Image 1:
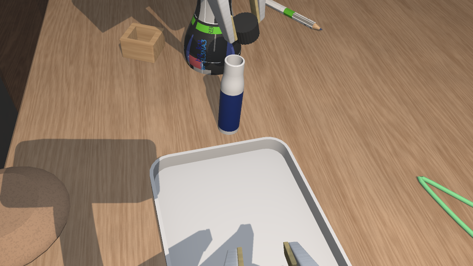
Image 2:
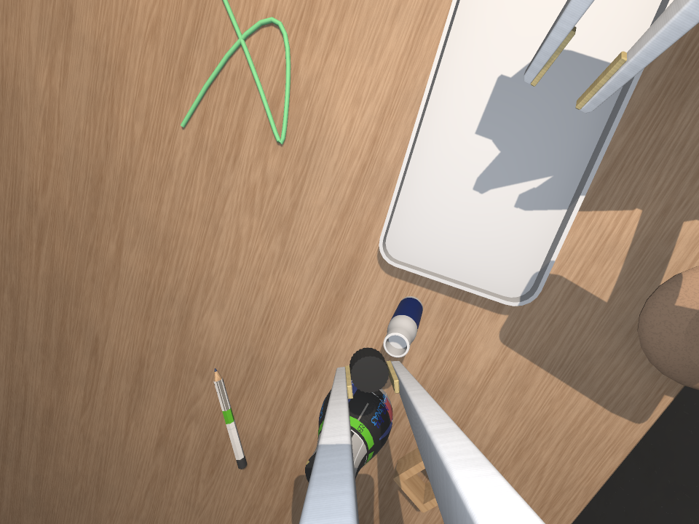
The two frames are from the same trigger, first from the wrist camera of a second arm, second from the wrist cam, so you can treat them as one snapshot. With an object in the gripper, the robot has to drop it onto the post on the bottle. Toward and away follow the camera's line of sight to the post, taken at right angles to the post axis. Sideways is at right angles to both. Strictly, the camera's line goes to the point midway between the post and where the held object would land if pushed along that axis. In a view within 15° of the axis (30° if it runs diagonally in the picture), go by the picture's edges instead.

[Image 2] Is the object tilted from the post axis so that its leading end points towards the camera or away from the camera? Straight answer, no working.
Away
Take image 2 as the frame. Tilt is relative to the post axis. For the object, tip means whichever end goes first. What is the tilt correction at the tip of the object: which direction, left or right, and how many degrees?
Right, 17°
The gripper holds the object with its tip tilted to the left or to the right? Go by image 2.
The tip is tilted to the left.
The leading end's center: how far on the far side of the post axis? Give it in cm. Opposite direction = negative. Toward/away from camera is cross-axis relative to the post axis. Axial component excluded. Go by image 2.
1.11
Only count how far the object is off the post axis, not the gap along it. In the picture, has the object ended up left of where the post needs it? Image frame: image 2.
Yes
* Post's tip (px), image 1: (234, 60)
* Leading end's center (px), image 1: (246, 34)
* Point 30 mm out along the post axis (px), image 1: (238, 23)
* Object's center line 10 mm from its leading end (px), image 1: (244, 24)
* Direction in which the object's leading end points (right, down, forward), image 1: [0.16, 0.47, 0.87]
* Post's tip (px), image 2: (396, 345)
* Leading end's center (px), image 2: (367, 364)
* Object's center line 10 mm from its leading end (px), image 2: (369, 372)
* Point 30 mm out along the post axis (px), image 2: (386, 371)
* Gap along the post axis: 1.39 cm
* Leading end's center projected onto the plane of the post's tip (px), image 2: (373, 353)
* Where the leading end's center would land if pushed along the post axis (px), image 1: (244, 50)
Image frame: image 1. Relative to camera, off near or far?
Far
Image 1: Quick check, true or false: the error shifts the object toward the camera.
False
